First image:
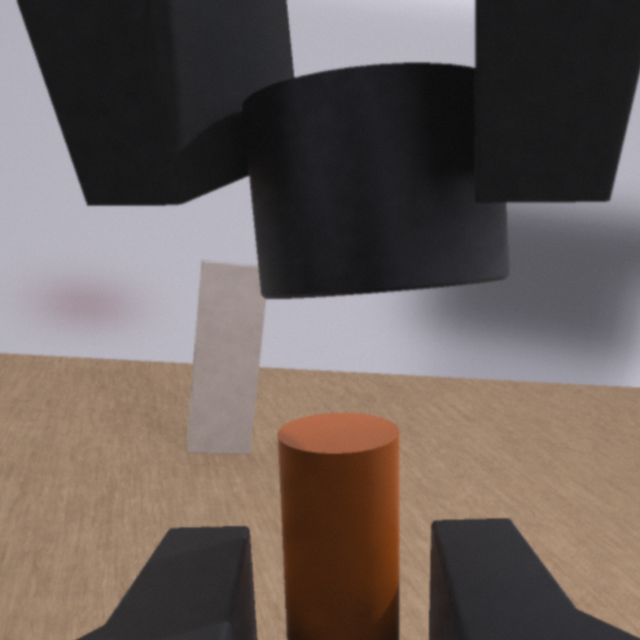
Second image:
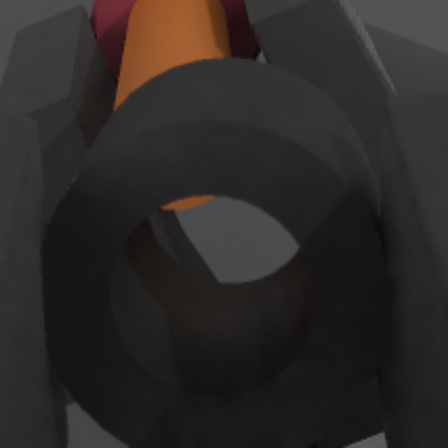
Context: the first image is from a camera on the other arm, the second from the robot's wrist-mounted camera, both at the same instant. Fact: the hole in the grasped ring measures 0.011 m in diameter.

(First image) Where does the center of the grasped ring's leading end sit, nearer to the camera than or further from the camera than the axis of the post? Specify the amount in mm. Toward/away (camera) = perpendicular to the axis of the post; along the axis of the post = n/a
0.2 mm nearer
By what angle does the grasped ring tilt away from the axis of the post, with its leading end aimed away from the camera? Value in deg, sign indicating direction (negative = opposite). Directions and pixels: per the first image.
-6.4
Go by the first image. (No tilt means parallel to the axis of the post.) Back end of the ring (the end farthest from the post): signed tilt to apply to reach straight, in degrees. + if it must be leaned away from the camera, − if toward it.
-6.4°
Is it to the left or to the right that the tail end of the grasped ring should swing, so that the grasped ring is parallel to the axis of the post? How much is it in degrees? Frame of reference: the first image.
3.9 degrees right
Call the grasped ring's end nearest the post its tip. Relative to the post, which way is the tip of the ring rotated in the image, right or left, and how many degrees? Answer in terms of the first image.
Right, 3.9 degrees
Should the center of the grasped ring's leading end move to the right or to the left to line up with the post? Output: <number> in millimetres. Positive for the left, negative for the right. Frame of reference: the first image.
+3.9
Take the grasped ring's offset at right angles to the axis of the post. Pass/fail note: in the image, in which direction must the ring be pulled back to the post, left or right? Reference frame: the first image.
Left
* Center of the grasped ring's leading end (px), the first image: x=384, y=288
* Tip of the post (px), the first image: x=338, y=431
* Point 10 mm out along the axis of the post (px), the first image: x=335, y=310
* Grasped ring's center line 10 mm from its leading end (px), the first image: x=374, y=156
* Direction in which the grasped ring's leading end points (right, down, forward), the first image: [0.08, 0.99, 0.13]
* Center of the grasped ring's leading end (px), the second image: x=229, y=201
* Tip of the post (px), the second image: x=174, y=146
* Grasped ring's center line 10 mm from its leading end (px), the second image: x=217, y=264
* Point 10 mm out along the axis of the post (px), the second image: x=173, y=206
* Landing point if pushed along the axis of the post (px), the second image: x=223, y=132
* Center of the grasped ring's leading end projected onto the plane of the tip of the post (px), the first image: x=385, y=431
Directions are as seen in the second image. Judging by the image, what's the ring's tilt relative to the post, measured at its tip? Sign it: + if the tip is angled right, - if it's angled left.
5.7°
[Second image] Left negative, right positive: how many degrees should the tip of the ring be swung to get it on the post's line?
-5.7°
